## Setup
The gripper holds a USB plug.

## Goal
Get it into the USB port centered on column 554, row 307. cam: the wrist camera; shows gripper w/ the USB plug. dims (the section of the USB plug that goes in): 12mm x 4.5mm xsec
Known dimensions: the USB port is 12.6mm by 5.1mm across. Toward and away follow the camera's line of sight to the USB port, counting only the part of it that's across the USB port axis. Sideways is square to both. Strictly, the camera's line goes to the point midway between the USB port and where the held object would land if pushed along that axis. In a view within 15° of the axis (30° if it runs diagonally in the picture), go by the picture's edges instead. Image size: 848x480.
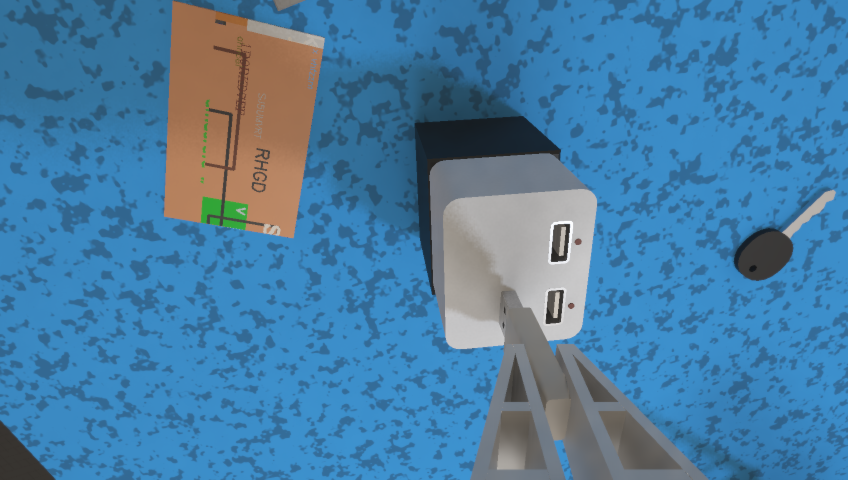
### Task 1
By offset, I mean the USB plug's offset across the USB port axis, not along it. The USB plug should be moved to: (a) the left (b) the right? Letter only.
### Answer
b
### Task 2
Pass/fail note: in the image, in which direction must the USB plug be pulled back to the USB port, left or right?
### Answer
Right
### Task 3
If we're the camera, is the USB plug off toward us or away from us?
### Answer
toward us
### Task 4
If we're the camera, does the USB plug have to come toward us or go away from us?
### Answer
away from us
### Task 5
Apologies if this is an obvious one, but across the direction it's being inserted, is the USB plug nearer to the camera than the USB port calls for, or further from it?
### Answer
nearer
